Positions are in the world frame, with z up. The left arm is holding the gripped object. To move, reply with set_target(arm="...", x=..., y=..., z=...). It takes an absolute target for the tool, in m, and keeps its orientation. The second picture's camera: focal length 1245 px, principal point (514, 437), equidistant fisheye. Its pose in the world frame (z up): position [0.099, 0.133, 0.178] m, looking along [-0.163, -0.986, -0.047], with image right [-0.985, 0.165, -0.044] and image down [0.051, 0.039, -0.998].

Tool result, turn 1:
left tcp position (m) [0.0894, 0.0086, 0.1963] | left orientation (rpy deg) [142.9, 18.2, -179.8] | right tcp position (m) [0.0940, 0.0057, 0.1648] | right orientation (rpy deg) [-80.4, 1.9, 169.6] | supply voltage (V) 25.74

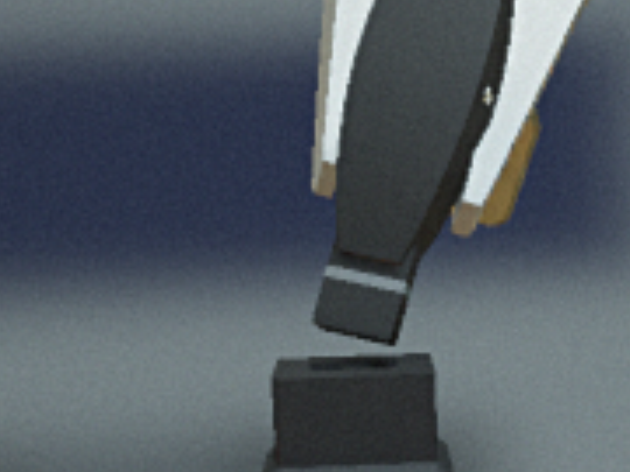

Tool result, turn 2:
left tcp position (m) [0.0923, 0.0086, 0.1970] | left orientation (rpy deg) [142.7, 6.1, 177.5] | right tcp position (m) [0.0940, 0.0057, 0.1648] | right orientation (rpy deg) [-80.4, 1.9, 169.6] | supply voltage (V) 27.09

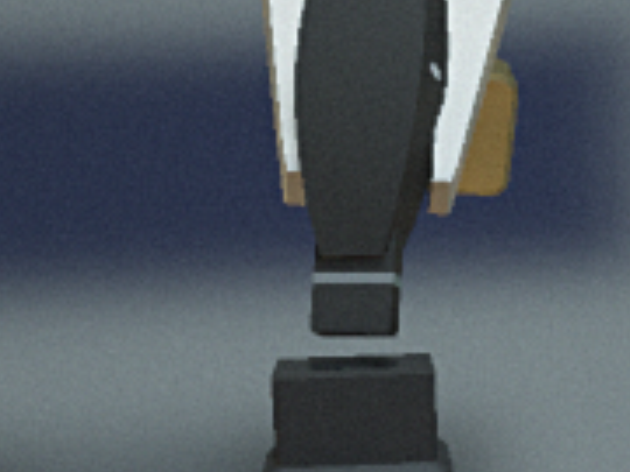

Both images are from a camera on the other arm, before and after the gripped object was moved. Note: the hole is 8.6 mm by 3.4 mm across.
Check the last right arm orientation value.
[-80.4, 1.9, 169.6]
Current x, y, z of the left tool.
[0.0923, 0.0086, 0.1970]
